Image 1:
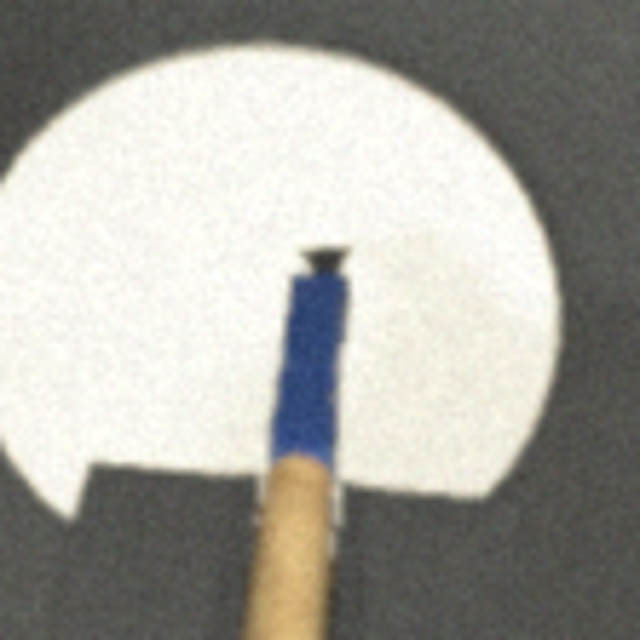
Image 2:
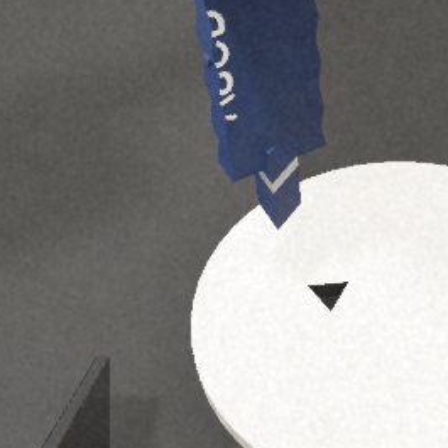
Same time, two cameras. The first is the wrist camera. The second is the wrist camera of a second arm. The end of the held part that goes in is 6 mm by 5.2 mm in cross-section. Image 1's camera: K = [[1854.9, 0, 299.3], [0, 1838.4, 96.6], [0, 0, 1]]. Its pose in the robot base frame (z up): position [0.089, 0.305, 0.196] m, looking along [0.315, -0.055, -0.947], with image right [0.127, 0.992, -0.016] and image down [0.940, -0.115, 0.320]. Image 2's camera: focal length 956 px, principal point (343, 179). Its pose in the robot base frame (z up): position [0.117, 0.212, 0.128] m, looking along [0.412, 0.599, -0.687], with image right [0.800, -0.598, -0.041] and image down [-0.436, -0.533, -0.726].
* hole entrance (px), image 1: (326, 262)
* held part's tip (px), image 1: (321, 289)
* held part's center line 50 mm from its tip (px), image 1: (292, 578)
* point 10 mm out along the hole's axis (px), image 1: (326, 301)
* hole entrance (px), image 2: (329, 292)
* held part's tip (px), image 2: (279, 213)
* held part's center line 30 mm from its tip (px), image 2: (259, 38)
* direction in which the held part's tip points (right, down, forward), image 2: [0.03, 0.70, 0.71]
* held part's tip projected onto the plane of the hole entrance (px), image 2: (291, 313)
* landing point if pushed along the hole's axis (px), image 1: (322, 203)
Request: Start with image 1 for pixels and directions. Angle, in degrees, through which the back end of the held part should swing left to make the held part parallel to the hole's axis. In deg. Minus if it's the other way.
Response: -2
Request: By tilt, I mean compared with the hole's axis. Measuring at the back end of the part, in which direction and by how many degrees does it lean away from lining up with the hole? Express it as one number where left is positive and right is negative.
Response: +2°
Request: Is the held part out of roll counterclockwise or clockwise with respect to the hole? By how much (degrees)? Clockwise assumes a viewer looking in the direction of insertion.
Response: clockwise, 6°
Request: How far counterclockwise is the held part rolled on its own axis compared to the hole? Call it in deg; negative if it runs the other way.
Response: -6
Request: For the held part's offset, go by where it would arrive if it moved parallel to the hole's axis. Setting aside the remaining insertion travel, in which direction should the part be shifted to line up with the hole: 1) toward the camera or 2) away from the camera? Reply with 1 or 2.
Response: 2
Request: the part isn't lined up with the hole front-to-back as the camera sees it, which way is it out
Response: forward, toward the camera
